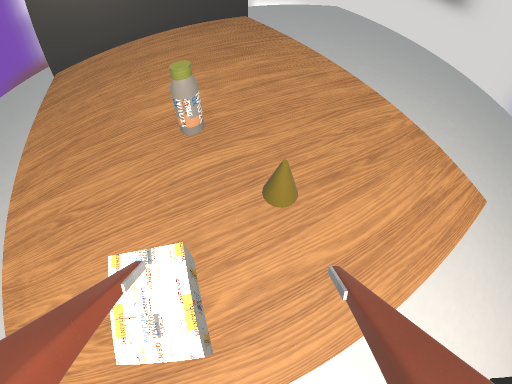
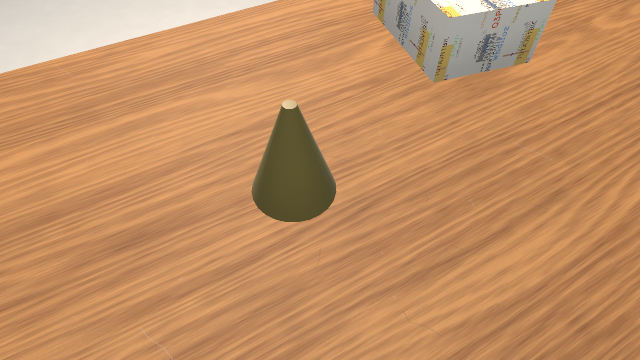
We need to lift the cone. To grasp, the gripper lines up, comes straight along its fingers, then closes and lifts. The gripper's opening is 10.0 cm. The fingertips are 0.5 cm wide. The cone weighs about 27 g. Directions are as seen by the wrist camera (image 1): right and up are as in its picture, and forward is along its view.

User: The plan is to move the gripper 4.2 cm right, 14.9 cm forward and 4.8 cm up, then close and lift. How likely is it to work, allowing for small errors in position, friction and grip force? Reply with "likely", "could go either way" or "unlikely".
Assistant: likely
